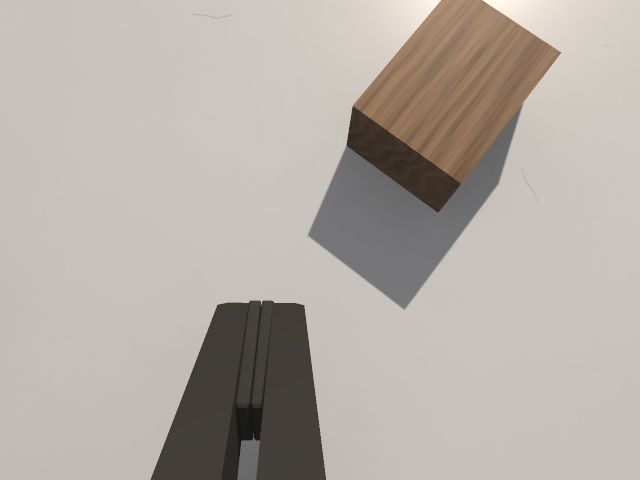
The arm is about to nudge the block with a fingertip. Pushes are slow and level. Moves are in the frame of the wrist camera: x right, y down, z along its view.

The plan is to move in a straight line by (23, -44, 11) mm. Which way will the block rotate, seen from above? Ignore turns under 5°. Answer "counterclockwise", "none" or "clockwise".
clockwise
